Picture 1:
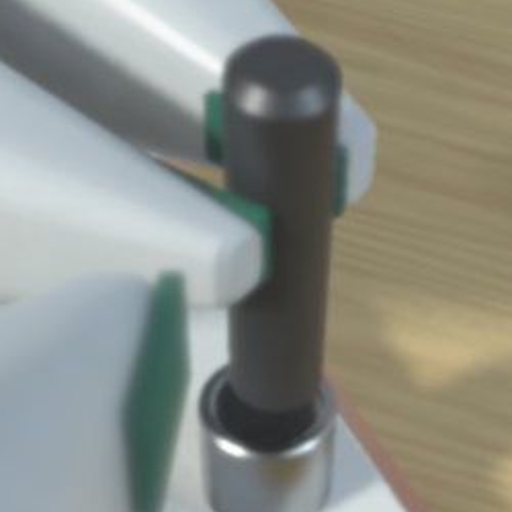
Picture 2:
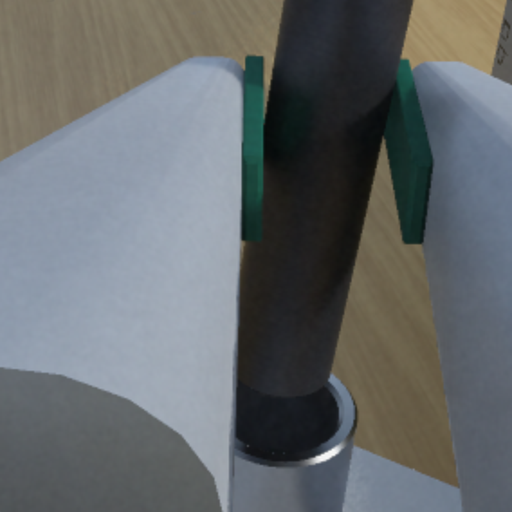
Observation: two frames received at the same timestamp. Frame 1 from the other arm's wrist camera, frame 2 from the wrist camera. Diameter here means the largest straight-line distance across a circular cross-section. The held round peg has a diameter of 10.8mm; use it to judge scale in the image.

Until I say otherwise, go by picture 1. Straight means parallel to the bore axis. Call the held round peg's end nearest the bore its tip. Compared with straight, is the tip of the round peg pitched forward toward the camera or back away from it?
The tip is pitched back away from the camera.
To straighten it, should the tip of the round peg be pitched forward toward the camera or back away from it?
The tip should be pitched forward toward the camera.
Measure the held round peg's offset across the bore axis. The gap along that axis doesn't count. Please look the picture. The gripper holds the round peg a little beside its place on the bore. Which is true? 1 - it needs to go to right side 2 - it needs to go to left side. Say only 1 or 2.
2
